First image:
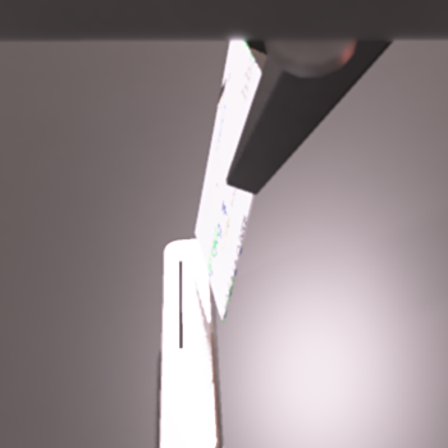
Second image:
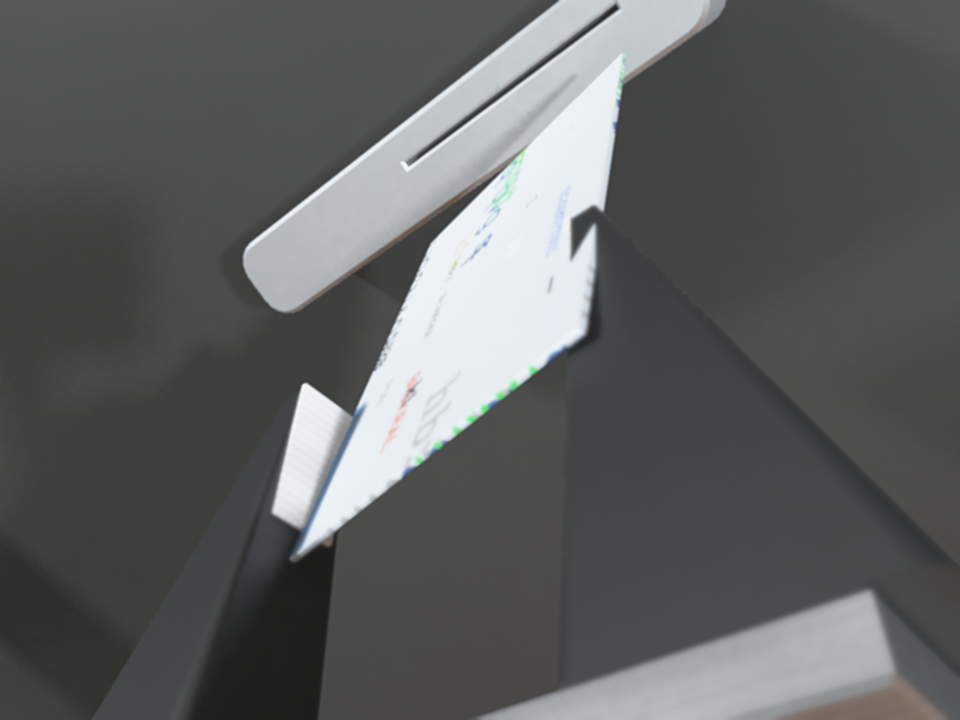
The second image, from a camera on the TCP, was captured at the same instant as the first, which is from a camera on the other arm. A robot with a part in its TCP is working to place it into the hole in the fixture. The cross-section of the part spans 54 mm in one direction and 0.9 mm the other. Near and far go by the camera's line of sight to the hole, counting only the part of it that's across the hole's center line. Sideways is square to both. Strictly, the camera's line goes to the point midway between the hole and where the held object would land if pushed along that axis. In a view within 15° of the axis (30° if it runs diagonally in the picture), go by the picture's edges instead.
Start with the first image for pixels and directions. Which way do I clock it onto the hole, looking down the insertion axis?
Clockwise
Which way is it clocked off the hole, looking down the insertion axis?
Counterclockwise
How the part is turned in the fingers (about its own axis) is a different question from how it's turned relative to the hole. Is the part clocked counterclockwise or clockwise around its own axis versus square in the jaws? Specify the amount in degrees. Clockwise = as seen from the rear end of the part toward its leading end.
10° counterclockwise
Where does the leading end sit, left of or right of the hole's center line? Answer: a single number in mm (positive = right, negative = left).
12.5
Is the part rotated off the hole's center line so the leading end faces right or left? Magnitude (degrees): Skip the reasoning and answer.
15° left
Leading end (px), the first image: (208, 274)
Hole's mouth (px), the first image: (180, 301)
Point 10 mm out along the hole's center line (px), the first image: (177, 281)
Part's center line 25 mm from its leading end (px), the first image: (219, 221)
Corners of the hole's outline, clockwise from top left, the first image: (178, 261), (182, 261), (182, 346), (179, 346)
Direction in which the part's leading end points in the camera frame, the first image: [-0.23, 0.71, 0.67]
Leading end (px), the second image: (520, 157)
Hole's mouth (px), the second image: (503, 91)
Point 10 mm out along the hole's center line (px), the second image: (488, 98)
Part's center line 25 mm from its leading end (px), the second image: (500, 217)
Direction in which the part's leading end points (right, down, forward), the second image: [0.18, -0.59, 0.79]
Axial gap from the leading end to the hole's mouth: 12.5 mm
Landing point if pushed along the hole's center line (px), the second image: (538, 144)
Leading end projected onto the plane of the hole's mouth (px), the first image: (211, 298)
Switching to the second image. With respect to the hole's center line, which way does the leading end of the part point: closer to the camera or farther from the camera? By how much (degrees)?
1° farther
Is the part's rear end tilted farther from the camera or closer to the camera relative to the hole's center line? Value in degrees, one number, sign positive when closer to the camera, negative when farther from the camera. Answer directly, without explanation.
1
